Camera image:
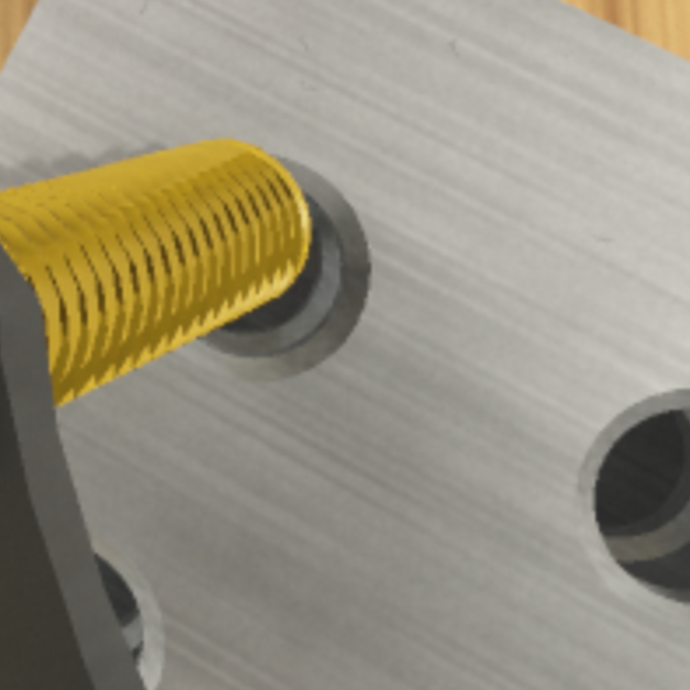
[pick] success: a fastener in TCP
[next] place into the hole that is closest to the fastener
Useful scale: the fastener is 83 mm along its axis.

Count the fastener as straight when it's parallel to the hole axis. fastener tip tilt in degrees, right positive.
24.1
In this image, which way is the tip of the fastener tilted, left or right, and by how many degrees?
Right, 24.1 degrees
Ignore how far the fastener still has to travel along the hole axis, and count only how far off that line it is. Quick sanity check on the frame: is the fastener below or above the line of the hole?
Above
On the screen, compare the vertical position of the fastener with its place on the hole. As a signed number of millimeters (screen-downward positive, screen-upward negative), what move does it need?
+4.0 mm
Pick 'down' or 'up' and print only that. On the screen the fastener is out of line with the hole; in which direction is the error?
up
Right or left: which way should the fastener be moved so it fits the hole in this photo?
right
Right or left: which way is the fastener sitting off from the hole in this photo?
left
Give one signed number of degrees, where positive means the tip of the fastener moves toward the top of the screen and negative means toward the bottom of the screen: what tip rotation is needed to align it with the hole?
-8.0
